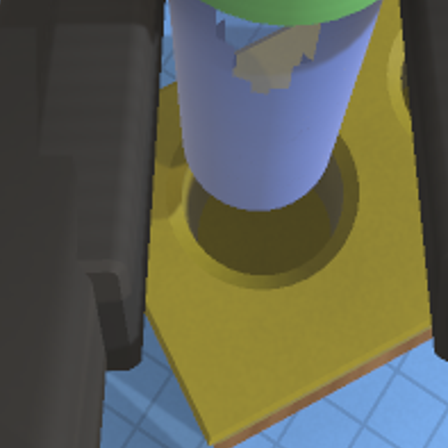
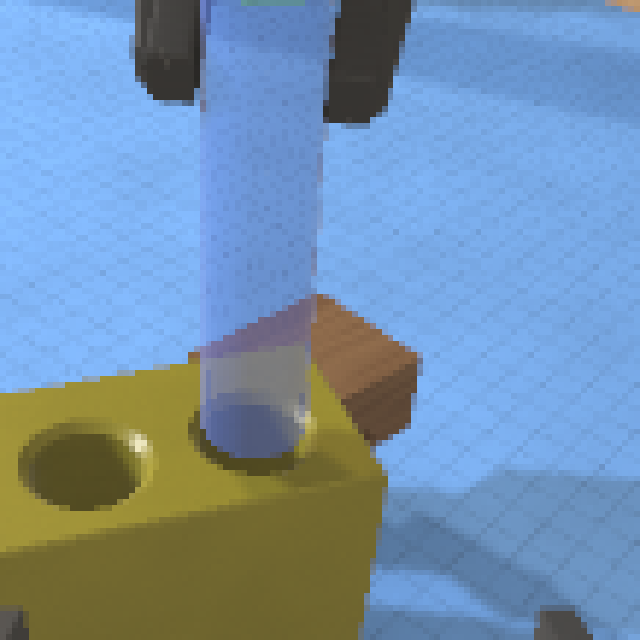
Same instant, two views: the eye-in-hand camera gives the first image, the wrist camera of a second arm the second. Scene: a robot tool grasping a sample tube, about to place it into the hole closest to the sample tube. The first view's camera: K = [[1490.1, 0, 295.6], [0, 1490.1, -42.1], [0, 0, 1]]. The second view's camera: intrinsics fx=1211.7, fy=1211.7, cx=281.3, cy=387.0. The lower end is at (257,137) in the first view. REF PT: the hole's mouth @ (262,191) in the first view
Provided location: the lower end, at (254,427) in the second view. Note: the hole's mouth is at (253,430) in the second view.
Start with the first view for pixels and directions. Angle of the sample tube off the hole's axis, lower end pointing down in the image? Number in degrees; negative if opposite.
2
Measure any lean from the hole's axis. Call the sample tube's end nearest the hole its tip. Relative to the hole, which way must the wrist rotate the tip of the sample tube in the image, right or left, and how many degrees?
Right, 2 degrees
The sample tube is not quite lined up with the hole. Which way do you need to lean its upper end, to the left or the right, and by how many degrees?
To the left, 2°
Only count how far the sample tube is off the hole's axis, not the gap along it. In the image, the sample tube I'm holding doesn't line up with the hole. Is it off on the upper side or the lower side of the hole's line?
upper
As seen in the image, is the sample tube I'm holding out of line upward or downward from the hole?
upward
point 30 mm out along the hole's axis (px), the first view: (260,147)
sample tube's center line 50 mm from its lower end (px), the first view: (271,13)
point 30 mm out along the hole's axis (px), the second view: (264,294)
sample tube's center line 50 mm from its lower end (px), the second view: (261,179)
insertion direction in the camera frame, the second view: [-0.07, 0.78, 0.62]
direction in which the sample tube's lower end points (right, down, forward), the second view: [-0.04, 0.77, 0.64]
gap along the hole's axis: 5 mm
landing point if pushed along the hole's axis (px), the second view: (252,451)
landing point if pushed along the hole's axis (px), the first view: (258,146)
